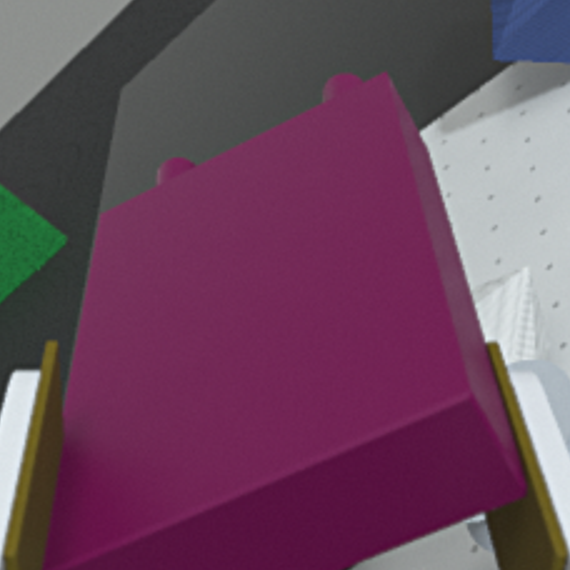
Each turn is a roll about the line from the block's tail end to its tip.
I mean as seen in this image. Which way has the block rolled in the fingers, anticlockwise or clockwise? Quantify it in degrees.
Anticlockwise, 29°
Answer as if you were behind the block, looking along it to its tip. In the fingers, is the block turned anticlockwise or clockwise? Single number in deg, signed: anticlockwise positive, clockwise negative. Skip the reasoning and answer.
29
